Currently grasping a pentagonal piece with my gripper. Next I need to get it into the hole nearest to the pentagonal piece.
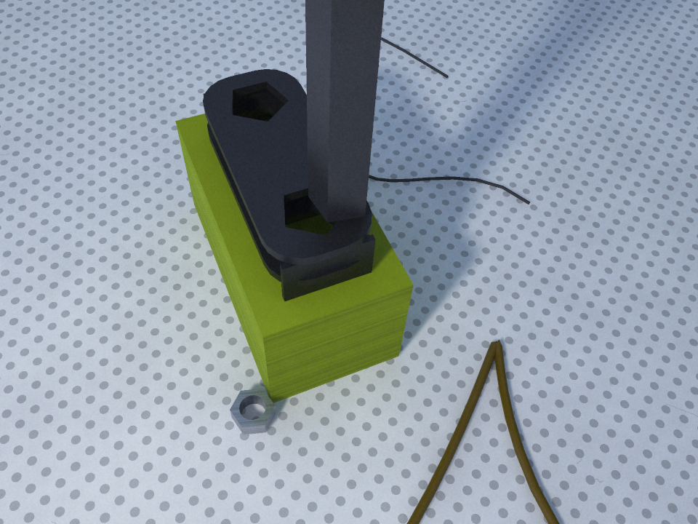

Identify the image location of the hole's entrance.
(312, 209)

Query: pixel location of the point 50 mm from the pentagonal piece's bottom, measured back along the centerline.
(344, 113)

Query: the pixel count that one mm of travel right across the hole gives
2.3

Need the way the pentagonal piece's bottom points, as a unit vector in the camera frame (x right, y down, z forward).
[-0.04, 0.58, 0.82]

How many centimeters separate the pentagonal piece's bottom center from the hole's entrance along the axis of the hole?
0.2 cm

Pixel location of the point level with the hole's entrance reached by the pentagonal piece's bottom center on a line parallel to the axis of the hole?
(340, 202)

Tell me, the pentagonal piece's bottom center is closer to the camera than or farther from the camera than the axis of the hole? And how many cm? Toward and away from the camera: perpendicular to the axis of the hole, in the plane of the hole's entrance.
farther, 0.4 cm

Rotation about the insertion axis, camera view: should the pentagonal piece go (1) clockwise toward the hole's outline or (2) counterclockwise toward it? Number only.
1
